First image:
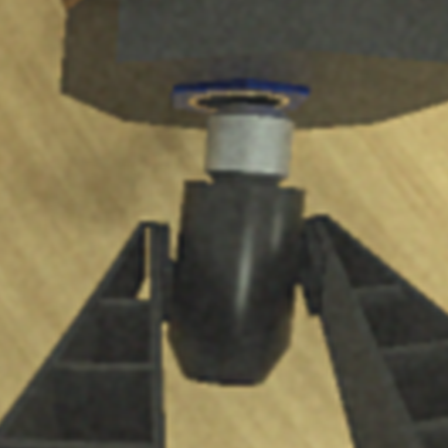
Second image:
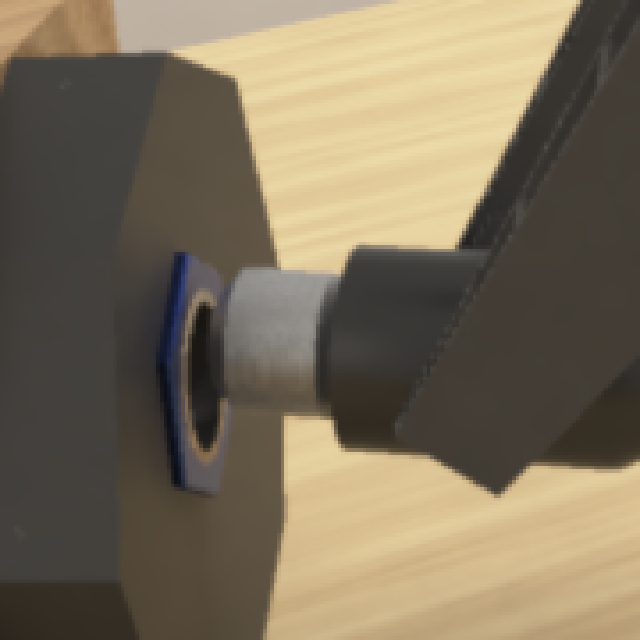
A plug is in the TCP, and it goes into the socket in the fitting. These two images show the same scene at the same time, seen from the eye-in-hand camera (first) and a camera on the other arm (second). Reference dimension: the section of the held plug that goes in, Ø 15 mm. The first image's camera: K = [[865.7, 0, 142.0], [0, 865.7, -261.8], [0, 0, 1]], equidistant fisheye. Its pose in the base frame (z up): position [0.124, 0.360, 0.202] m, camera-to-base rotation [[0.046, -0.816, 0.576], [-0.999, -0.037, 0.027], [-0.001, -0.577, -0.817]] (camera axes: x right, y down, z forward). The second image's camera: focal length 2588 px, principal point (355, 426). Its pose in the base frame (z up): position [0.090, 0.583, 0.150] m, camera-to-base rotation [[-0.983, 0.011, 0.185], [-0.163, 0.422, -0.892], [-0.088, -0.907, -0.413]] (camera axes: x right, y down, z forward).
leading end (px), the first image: (252, 108)
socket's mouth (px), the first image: (238, 102)
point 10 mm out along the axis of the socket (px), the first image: (237, 156)
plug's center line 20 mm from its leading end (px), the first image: (241, 219)
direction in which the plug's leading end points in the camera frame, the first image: [0.12, -0.84, 0.52]
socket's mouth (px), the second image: (205, 376)
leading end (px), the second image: (223, 338)
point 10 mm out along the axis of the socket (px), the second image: (299, 375)
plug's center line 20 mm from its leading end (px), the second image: (411, 351)
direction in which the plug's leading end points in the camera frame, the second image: [-0.97, -0.07, 0.23]
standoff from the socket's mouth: 1.8 mm
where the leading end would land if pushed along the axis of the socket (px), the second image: (206, 339)
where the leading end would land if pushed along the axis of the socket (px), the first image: (252, 98)

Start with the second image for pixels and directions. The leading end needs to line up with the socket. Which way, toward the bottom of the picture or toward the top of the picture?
down

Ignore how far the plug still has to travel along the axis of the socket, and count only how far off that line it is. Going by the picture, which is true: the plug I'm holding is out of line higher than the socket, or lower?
higher

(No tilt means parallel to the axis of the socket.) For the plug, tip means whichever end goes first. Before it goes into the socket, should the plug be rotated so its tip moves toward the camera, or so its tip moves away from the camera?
It should be rotated so its tip moves toward the camera.

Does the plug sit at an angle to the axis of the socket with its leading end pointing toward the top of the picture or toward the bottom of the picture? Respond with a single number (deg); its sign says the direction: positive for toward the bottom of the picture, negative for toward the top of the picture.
-5

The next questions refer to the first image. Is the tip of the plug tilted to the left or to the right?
The tip is tilted to the right.

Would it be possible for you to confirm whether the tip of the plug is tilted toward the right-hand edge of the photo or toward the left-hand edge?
It is tilted toward the right-hand edge.
